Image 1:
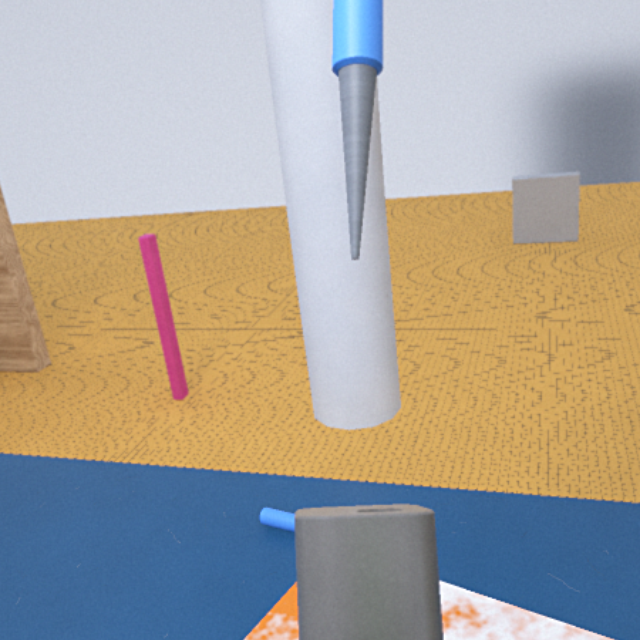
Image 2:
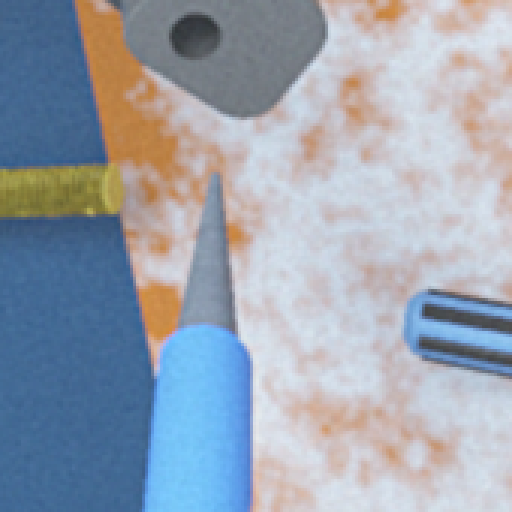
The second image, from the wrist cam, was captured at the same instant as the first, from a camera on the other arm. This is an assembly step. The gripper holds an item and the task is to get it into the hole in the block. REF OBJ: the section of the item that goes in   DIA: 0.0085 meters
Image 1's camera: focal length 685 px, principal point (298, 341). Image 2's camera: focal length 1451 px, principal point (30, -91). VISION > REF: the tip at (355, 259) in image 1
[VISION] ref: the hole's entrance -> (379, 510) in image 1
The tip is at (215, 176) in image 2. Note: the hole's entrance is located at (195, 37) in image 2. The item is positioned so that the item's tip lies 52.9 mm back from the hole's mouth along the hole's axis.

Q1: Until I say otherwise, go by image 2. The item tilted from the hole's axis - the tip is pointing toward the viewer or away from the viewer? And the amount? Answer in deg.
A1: away, 1°
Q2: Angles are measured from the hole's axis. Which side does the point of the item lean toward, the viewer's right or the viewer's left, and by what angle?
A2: The viewer's right, 6°
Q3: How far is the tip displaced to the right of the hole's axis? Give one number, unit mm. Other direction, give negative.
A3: -0.4
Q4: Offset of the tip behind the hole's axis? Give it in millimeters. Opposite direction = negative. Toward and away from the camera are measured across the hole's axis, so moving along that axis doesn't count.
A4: -3.5
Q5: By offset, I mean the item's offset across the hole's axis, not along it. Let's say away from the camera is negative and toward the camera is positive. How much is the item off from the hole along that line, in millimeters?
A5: +3.5 mm
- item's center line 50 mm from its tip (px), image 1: (357, 37)
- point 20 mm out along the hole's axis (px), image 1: (373, 412)
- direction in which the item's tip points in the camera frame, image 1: [-0.02, 1.00, -0.09]
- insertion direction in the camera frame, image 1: [0.04, 0.98, -0.18]
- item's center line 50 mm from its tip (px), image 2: (203, 406)
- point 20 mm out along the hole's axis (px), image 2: (203, 89)
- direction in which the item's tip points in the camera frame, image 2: [0.15, -0.36, 0.92]
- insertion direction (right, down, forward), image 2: [0.03, -0.36, 0.93]
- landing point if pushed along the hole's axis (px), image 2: (190, 20)
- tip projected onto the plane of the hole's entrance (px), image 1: (369, 511)
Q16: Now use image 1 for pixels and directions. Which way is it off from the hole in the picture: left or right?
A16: Left
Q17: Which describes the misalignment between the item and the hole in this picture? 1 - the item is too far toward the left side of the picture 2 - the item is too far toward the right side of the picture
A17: 1
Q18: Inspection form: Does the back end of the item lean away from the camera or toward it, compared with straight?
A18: The back end leans 5° toward the camera.
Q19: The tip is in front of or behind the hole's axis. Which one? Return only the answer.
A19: in front
